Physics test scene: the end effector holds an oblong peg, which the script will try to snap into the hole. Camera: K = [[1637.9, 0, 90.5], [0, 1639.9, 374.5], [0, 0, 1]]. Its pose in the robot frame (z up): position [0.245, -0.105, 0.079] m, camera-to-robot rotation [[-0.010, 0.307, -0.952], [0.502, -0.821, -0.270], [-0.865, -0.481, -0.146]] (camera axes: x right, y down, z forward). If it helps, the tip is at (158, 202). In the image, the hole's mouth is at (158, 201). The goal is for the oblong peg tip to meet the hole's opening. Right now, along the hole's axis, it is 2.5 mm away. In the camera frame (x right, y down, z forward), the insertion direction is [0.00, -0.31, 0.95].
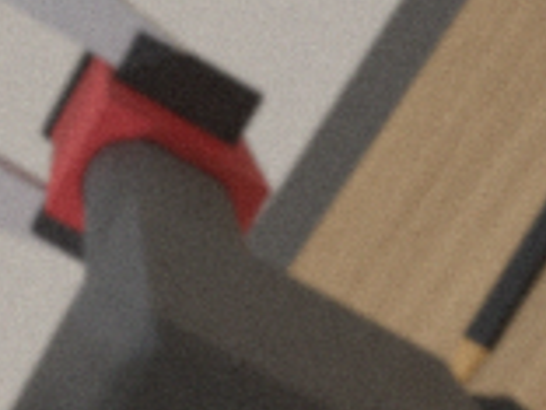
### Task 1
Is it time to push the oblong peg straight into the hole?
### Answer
Yes. It's lined up and straight, so push it straight in.
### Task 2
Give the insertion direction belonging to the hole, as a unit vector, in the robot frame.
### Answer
[-1.00, 0.00, 0.01]
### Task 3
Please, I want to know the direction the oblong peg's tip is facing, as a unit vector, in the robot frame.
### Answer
[-1.00, 0.00, 0.01]
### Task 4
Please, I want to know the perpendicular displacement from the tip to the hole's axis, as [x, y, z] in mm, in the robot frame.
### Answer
[0.0, -0.3, -0.3]
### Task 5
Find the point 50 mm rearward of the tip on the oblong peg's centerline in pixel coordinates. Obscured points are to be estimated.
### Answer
(182, 326)
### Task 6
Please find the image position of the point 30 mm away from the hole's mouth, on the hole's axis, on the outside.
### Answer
(171, 266)
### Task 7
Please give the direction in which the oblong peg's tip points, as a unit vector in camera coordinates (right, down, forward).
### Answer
[0.00, -0.31, 0.95]
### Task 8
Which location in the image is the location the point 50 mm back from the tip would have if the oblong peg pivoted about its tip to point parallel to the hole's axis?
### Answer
(182, 326)
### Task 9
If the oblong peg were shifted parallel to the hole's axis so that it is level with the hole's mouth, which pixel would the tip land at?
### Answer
(157, 198)
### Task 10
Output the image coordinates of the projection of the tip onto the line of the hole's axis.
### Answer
(159, 206)
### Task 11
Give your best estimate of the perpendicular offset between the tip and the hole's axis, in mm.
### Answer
0.4 mm
